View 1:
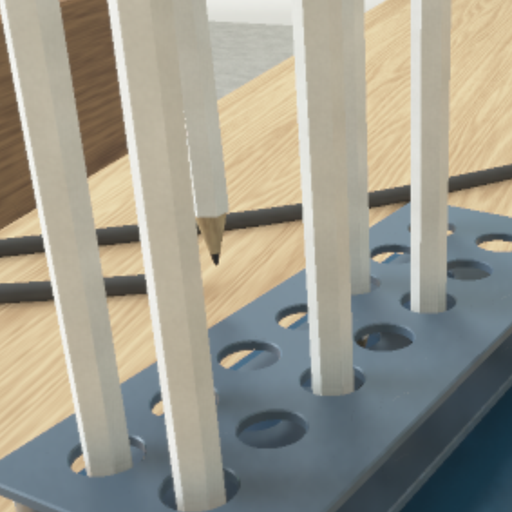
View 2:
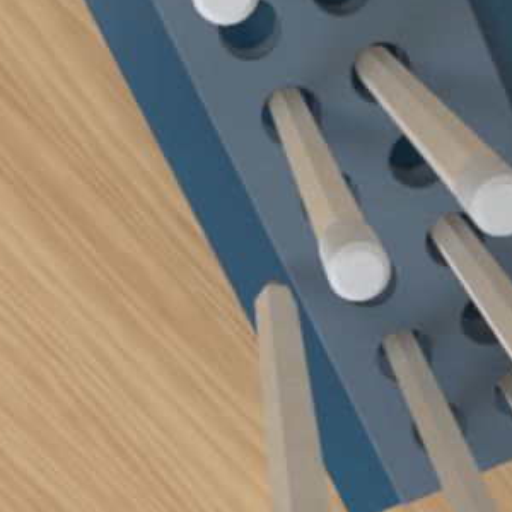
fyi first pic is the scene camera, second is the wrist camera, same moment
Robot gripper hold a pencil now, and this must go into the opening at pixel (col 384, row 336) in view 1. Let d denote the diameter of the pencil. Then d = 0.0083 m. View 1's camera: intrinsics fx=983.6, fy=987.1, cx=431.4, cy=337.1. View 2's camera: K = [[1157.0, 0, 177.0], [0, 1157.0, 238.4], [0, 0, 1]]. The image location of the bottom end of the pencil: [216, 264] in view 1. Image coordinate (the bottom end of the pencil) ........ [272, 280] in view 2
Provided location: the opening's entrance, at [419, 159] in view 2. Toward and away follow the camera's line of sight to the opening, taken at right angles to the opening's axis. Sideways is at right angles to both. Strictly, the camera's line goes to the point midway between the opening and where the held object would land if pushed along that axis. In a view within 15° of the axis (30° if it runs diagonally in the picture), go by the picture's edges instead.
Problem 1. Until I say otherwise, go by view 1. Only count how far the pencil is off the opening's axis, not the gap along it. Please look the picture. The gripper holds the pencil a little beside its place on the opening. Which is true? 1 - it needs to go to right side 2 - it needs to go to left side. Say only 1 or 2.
1
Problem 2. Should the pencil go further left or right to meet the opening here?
right
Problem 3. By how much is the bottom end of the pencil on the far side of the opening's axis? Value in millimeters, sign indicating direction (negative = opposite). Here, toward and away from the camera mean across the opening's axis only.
17
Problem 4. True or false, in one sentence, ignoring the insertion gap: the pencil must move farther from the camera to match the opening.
False, it must not move farther from the camera.
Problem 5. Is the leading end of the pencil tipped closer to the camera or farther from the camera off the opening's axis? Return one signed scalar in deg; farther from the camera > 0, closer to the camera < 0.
-2
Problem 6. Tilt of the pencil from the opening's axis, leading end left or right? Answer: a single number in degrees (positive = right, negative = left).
1
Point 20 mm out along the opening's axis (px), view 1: [382, 250]
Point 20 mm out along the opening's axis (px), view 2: [439, 184]
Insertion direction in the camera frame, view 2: [0.00, -0.32, 0.95]
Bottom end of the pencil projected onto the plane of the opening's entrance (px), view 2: [268, 262]
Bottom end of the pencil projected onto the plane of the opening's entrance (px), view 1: [221, 310]
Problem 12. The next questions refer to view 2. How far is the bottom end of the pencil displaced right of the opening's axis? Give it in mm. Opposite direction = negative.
-39
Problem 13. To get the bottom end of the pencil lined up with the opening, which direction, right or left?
Right
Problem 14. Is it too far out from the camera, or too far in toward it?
Too far out from the camera, 7 mm.
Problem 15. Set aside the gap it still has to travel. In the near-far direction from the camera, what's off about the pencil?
It's too far from the camera.
